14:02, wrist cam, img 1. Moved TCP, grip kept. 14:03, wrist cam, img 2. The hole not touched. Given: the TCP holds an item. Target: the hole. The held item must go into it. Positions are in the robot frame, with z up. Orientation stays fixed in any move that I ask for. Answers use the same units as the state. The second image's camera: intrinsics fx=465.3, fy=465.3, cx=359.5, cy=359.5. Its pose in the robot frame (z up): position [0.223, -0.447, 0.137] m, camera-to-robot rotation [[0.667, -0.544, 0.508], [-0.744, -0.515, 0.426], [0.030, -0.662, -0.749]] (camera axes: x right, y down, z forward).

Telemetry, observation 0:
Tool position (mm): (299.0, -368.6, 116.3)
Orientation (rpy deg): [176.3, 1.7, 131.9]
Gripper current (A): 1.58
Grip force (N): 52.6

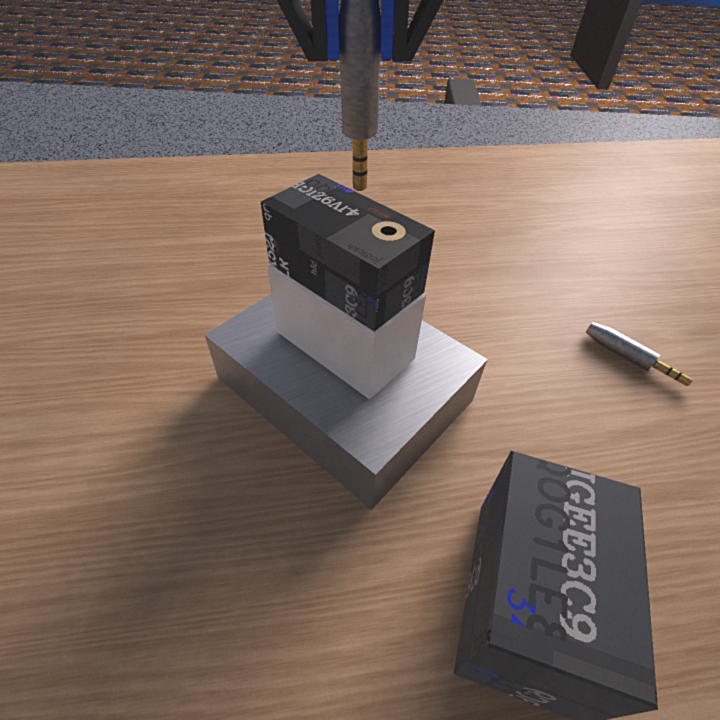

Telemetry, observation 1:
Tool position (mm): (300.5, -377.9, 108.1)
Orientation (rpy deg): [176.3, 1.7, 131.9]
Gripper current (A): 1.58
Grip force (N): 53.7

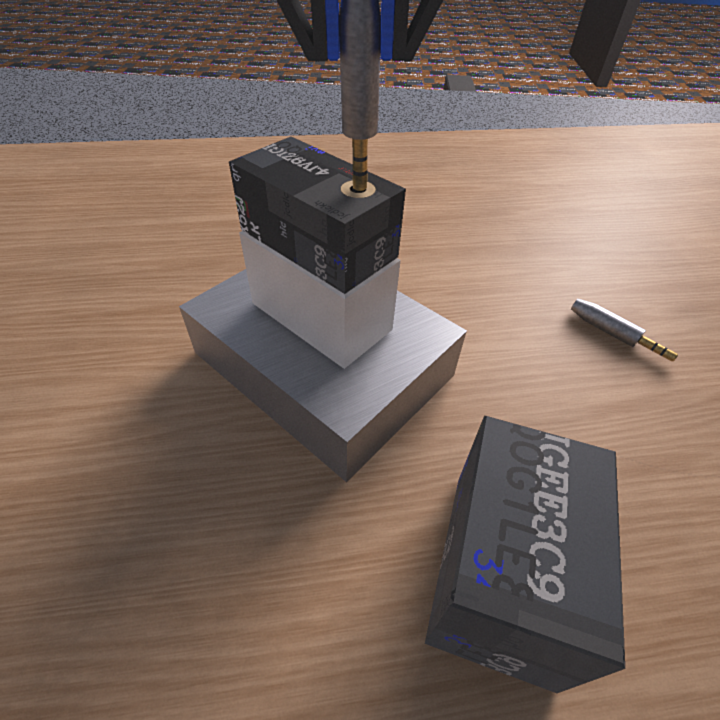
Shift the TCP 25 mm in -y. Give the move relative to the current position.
(0.0, -25.0, 0.0)
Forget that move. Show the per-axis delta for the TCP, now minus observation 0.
(1.5, -9.3, -8.2)
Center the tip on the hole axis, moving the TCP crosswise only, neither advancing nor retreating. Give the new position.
(300.3, -377.5, 108.1)
